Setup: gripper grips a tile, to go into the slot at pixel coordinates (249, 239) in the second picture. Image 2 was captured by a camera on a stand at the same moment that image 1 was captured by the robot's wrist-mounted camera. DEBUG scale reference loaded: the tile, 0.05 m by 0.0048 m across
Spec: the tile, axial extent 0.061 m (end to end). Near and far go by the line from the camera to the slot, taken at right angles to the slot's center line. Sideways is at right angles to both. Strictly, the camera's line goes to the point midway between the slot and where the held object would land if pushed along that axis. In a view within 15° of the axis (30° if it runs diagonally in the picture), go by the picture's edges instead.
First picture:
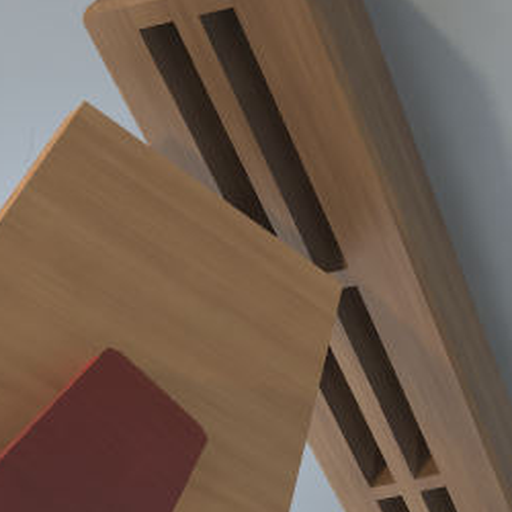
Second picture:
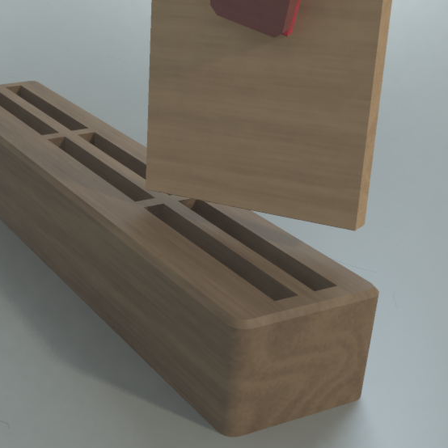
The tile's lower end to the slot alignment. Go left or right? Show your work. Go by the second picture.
Leading end at (248, 206), slot at (249, 239)
Gap along the axis ≈ 5.9 mm
Pushed straight in, it lands at (245, 231)
Its miss has a component of 4.9 px left
Scale that way ≈ 4.68 px/mm
Offset = 4.9 / 4.68 = 1.0 mm
Answer: Right
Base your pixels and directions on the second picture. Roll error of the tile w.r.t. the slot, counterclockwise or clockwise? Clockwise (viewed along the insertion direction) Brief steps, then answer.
Across its leading end, its midline runs from (151, 187) to (359, 228)
Matched to the slot, that would run from (186, 179) to (324, 240)
So it's rolled about 27° counterclockwise
Answer: Counterclockwise
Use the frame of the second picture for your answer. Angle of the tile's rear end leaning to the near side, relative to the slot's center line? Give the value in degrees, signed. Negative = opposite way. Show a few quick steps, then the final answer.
If it were straight, the tile would be seen about 68° from end-on
It's seen about 74° from end-on
Its rear end leans 74 - 68 = 6° to the far side, so its leading end points to the near side
Answer: -6
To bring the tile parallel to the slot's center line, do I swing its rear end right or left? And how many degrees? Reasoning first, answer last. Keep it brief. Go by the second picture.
Leading end at (248, 206)
30 mm back along its center line: (258, 65)
If it were straight, that would be at (261, 68)
The difference has a component of 3.4 px left
At about 5.01 px/mm, that's 3.4 / 5.01 = 0.7 mm
Its rear end leans asin(0.7 / 30) = 1° that way, so its leading end points right
Answer: 1 degree right
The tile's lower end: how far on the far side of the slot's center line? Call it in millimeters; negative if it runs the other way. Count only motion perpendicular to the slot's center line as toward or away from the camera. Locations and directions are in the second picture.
4.0
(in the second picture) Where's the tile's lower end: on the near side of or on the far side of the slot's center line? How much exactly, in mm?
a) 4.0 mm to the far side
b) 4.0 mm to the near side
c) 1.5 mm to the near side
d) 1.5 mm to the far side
a
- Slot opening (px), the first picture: (224, 164)
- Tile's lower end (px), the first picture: (214, 206)
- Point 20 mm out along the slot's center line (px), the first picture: (186, 239)
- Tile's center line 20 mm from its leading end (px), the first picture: (174, 299)
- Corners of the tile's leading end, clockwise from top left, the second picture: (145, 189), (156, 185), (364, 225), (355, 231)
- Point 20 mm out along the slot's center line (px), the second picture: (258, 150)
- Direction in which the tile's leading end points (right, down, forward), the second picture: [0.00, 0.93, 0.37]
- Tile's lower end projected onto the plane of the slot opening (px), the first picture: (224, 185)
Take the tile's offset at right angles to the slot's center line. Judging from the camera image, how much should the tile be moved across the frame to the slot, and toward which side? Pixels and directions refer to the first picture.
1.5 mm toward the left
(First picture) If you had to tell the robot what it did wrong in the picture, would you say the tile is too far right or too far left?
I'd say it's too far right.
